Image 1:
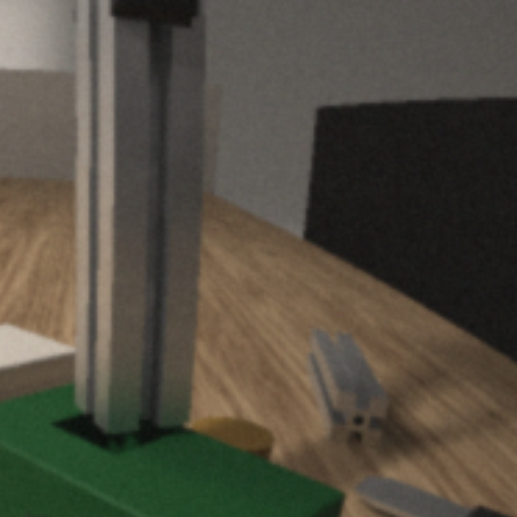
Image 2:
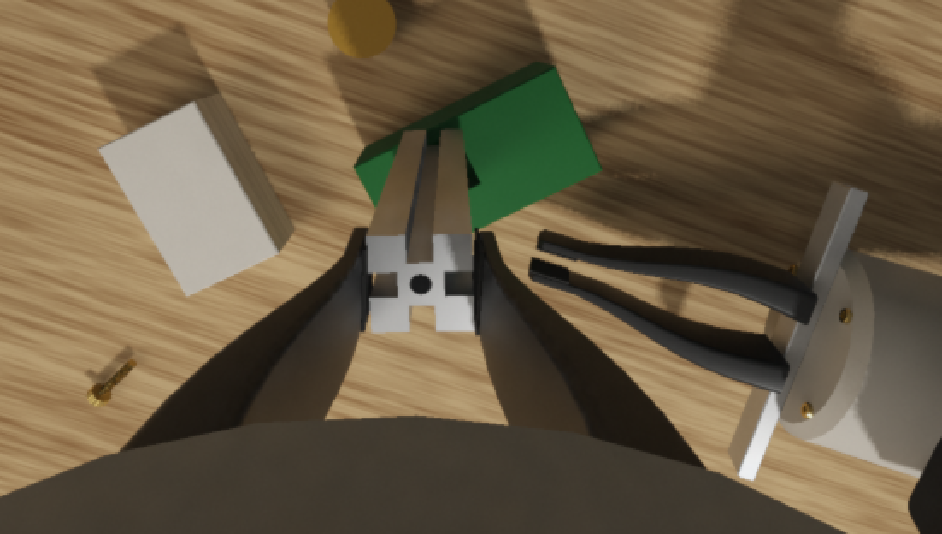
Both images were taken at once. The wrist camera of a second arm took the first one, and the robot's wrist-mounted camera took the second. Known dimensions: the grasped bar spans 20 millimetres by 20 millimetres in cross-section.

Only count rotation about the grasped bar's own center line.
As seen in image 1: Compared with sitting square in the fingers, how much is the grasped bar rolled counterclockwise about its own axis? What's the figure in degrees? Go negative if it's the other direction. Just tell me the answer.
4
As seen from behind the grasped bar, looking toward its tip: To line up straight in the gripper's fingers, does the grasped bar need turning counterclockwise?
No
